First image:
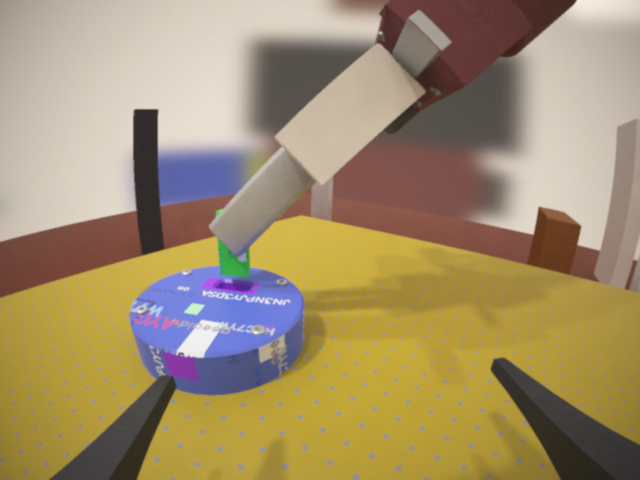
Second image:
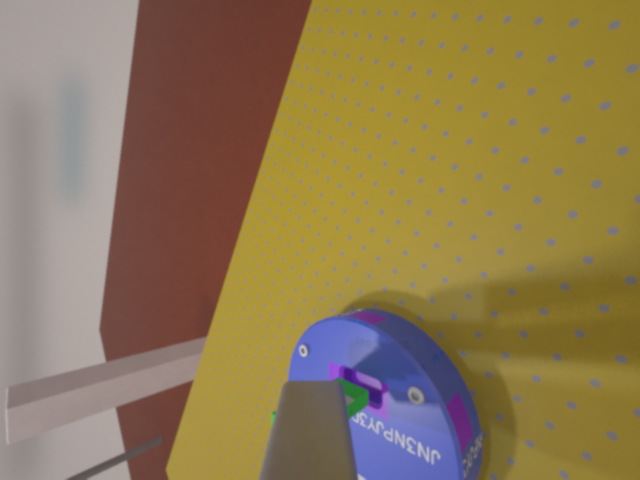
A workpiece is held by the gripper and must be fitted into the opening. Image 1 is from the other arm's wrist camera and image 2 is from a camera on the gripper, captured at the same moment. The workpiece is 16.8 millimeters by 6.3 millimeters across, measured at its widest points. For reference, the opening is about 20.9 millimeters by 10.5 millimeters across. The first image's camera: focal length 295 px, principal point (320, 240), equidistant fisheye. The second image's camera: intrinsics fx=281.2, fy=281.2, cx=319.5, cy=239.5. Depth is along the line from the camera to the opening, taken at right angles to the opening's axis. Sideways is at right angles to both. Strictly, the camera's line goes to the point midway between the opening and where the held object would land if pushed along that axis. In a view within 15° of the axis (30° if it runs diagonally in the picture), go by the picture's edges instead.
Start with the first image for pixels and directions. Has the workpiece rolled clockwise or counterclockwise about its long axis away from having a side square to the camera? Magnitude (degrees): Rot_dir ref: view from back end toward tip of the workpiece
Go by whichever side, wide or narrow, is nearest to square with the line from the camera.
Clockwise, 22°
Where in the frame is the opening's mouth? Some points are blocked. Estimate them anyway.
(233, 284)
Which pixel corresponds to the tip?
(235, 273)
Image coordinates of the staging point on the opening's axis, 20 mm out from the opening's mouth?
(231, 252)
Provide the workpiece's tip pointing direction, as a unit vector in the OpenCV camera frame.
[-0.04, 0.96, 0.29]
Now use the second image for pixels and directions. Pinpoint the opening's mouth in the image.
(359, 386)
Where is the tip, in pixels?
(352, 390)
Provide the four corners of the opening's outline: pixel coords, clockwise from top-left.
(341, 367), (379, 382), (379, 407), (341, 389)
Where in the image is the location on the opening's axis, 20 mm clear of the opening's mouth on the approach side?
(329, 405)
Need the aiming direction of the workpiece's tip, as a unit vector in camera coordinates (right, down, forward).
[0.70, 0.00, 0.72]
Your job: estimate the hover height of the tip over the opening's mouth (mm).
7 mm
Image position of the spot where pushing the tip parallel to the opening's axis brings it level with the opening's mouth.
(361, 384)
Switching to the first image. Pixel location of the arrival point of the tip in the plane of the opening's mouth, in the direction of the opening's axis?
(236, 284)
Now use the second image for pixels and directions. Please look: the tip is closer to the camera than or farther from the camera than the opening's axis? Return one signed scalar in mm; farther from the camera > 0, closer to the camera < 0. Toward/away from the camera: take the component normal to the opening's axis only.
-1
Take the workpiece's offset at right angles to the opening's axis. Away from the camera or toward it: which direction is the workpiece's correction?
Away from the camera.
